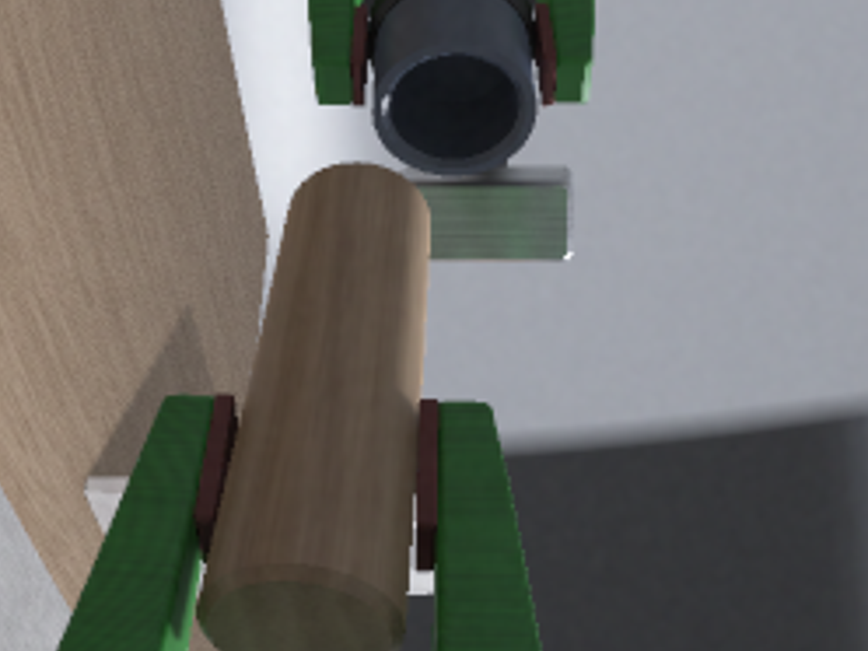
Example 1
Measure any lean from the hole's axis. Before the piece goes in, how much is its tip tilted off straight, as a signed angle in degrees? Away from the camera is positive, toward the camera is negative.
+6°
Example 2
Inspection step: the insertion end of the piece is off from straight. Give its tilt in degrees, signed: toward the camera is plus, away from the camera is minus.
-6°
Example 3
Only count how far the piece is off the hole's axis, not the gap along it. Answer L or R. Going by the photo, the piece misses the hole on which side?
L
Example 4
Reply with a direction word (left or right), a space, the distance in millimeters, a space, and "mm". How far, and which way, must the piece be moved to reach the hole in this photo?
right 13.7 mm
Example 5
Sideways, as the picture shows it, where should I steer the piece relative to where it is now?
Further right
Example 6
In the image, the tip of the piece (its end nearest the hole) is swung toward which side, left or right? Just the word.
right
